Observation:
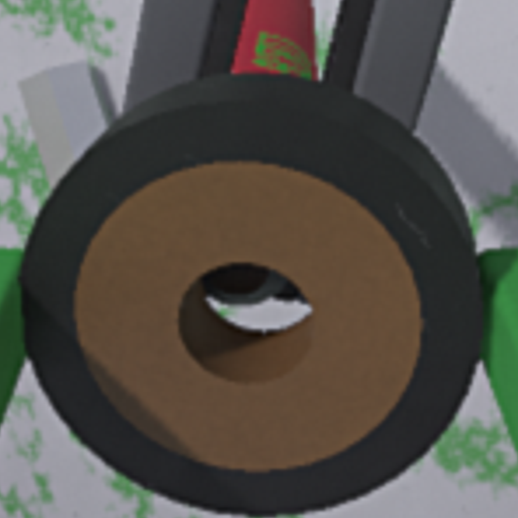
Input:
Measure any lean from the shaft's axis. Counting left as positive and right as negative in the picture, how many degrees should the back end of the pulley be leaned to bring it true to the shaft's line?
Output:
-5°
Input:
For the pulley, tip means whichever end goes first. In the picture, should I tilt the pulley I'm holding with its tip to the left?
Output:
Yes
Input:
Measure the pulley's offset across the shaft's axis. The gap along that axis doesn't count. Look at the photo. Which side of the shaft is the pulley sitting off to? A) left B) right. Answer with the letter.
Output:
B
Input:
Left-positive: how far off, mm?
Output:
-1.9 mm
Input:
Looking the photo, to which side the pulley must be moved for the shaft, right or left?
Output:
Left
